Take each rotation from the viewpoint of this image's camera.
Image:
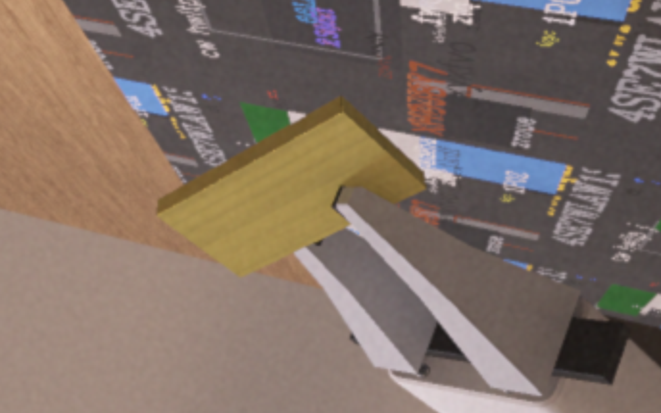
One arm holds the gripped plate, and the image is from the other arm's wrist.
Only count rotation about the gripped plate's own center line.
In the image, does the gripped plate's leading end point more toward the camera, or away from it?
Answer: Toward
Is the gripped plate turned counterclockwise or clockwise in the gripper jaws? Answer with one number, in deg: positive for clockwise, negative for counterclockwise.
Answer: -30
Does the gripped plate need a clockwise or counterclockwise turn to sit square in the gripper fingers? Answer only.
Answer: Clockwise
